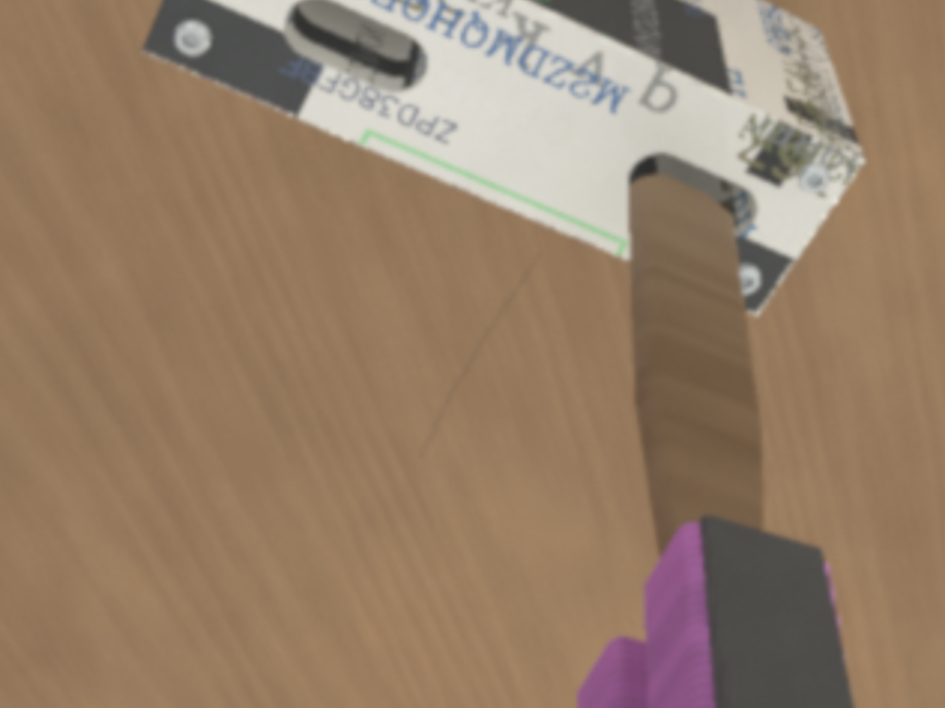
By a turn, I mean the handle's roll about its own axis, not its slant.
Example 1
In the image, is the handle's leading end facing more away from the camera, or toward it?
Away
